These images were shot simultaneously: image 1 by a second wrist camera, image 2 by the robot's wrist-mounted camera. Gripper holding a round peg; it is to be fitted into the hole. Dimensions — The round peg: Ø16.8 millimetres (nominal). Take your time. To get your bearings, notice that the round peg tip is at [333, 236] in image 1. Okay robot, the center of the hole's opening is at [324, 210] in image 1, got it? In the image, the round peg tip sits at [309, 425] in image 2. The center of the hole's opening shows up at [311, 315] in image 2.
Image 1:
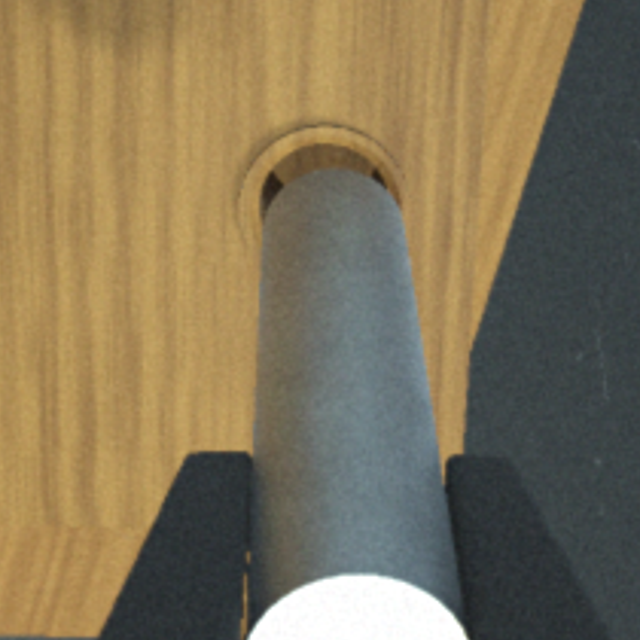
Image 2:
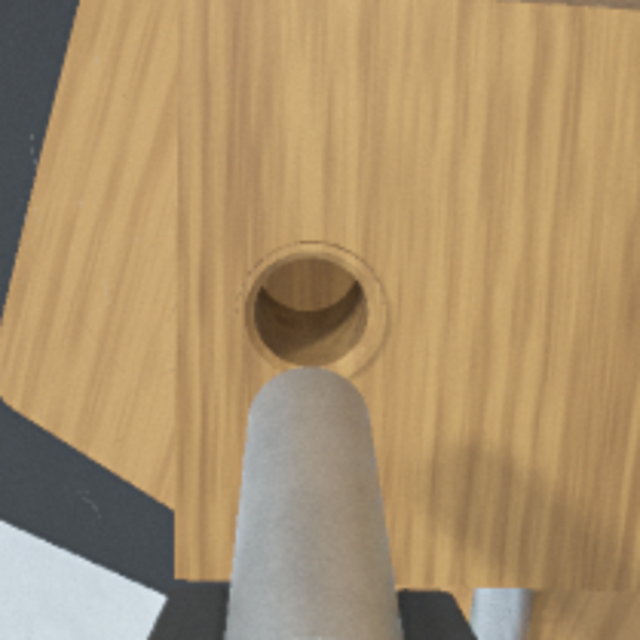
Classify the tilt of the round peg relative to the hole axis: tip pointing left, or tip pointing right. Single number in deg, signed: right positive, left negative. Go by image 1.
0
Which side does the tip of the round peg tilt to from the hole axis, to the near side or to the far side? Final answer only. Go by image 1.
Near side
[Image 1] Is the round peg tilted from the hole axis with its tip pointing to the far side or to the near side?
Near side
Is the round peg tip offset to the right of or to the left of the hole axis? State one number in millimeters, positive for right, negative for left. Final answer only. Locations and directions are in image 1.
1.0
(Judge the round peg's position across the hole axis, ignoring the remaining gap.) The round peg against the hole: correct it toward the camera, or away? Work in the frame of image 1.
away
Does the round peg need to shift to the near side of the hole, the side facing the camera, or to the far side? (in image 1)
far
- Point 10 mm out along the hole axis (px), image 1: [324, 233]
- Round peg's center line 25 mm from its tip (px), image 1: [338, 323]
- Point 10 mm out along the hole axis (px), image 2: [312, 333]
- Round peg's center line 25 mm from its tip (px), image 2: [310, 485]
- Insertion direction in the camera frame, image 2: [0.00, -0.40, 0.92]
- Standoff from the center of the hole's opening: 31.6 mm
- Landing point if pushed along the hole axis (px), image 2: [305, 356]
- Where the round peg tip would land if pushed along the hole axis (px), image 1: [330, 161]
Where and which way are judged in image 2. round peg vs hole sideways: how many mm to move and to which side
1.3 mm, right
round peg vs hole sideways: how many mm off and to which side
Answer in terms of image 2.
1.3 mm, left
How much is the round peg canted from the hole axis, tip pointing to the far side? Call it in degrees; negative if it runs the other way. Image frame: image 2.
3
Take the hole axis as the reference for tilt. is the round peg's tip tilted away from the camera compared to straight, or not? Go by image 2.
yes
